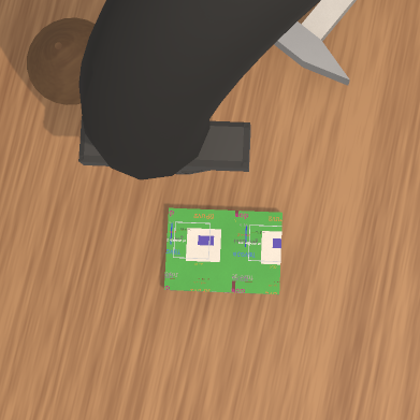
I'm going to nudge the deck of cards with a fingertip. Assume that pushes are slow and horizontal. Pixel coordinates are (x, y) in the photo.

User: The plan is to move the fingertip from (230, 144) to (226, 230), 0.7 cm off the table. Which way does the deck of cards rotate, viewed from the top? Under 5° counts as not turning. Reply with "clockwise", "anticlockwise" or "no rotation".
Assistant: no rotation
